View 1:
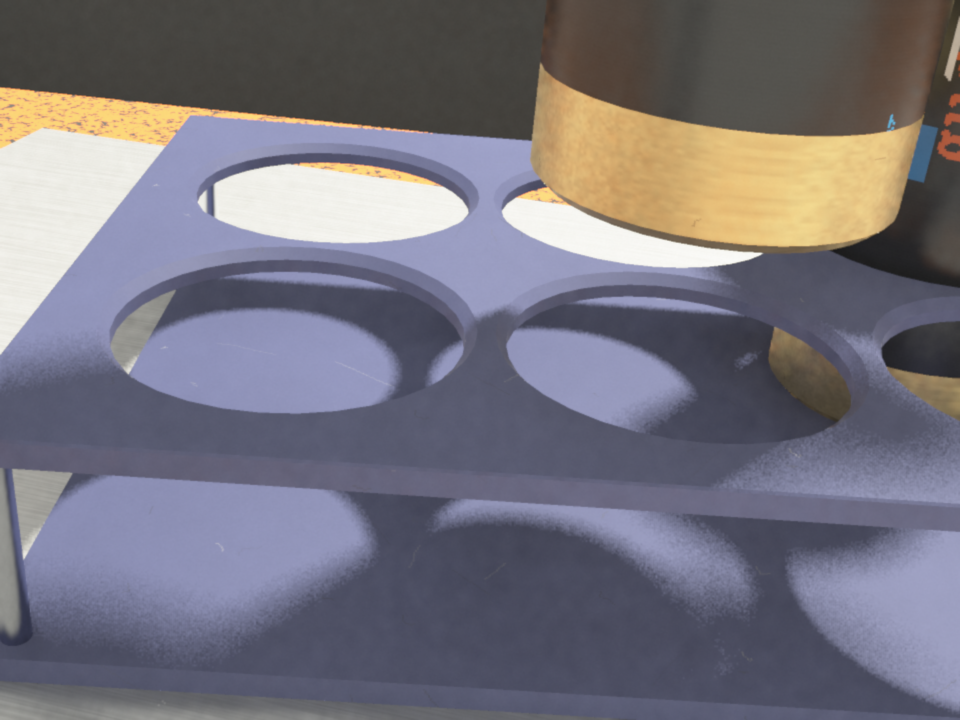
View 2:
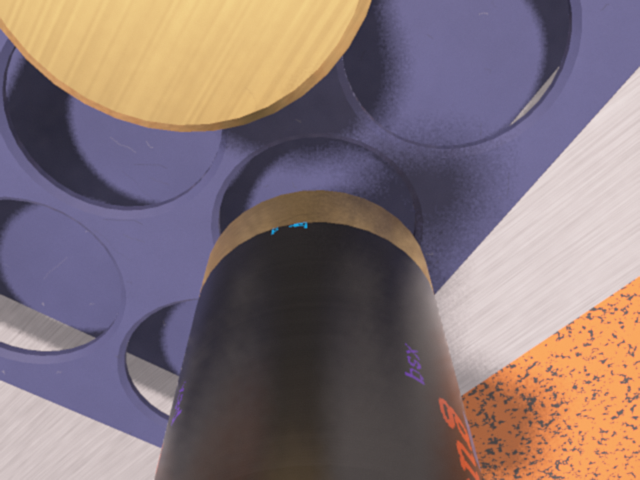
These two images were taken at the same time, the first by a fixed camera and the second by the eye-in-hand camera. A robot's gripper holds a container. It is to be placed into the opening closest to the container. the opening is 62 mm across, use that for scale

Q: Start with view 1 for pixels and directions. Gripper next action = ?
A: It's lined up and straight, so guide it straight in.
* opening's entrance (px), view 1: [679, 346]
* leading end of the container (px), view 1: [708, 186]
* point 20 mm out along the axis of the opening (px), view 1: [697, 242]
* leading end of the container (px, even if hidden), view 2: [316, 285]
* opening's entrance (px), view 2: [317, 232]
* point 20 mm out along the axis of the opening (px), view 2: [317, 267]
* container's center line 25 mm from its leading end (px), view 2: [317, 344]
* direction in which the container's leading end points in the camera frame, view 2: [-0.01, -0.51, 0.86]
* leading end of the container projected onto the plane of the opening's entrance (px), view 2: [316, 231]
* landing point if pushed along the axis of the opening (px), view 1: [681, 345]
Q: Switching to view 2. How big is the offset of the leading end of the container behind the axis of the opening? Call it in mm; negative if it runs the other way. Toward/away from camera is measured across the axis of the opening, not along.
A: -0.4
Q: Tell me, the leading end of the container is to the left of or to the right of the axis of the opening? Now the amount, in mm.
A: 0.1 mm left
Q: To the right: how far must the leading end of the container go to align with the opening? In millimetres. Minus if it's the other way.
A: 0.1
